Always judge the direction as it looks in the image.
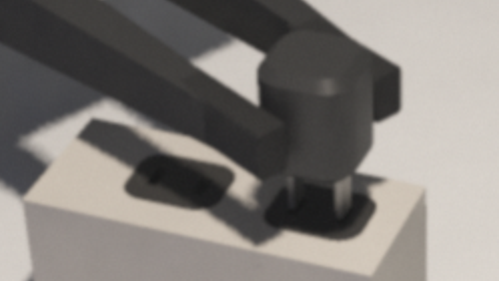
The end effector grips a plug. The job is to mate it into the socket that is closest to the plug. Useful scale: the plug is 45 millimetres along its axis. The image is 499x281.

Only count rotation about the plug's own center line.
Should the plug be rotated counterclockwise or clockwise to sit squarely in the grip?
clockwise
